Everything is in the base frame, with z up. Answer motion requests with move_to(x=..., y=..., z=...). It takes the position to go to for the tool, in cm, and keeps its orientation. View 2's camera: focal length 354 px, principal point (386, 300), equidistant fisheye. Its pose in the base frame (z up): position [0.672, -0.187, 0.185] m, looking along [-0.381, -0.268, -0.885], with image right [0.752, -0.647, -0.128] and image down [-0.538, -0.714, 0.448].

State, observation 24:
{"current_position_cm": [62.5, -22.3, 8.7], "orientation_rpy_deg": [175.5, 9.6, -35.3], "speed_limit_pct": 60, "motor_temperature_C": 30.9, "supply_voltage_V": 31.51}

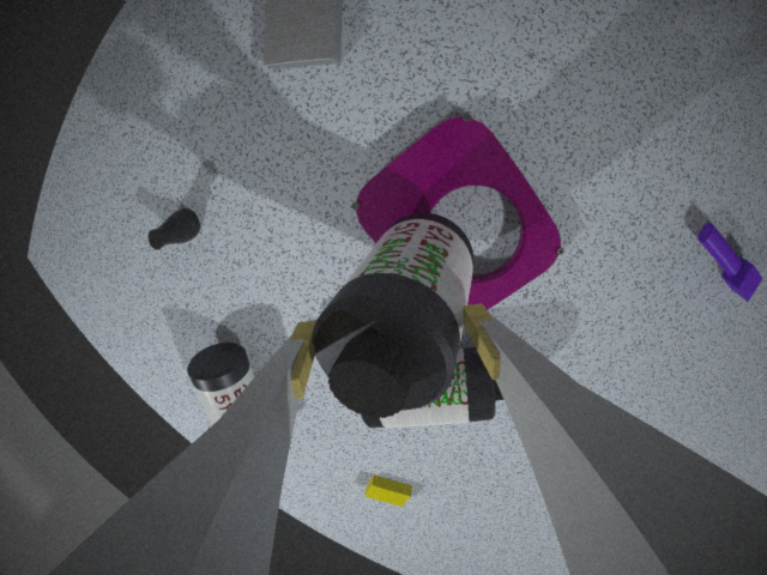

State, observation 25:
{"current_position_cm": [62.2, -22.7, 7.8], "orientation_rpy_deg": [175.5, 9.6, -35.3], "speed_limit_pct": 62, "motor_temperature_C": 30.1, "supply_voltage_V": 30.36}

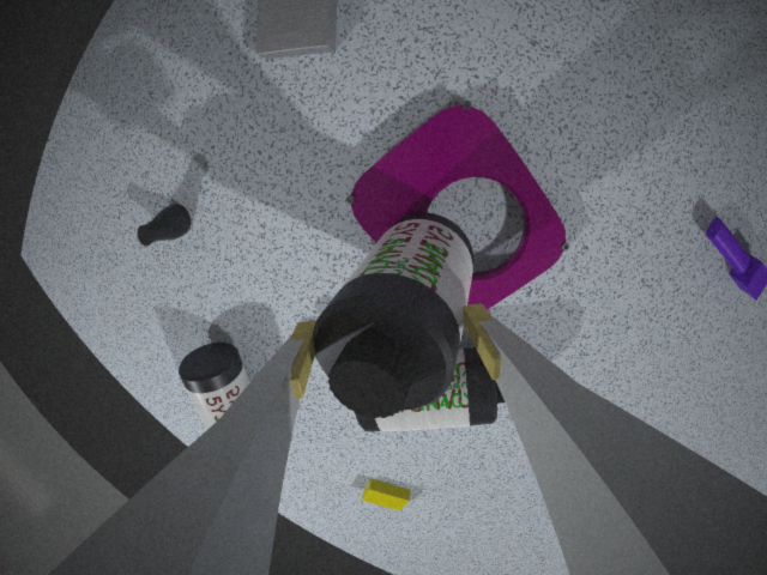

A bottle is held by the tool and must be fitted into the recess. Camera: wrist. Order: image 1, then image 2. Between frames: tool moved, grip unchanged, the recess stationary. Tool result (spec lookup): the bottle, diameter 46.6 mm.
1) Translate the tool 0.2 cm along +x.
move_to(x=62.4, y=-22.7, z=7.8)
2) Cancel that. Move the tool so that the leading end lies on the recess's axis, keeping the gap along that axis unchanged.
move_to(x=64.9, y=-23.3, z=7.8)
